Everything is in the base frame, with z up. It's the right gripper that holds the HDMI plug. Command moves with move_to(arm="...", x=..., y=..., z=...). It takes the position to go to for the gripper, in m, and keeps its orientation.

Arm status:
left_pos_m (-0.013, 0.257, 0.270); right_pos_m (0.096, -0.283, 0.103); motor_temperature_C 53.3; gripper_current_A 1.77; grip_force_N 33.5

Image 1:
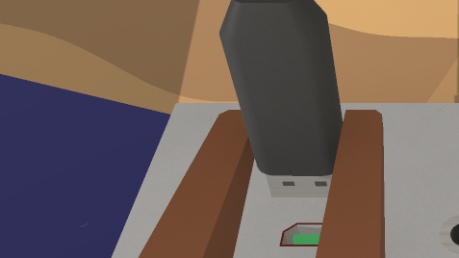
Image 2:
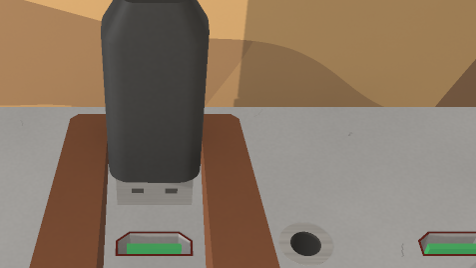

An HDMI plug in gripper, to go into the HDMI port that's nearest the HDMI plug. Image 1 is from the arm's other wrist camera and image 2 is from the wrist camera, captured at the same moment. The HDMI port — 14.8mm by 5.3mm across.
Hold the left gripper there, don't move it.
move_to(arm="left", x=-0.013, y=0.257, z=0.270)

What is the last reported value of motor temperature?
53.3 C
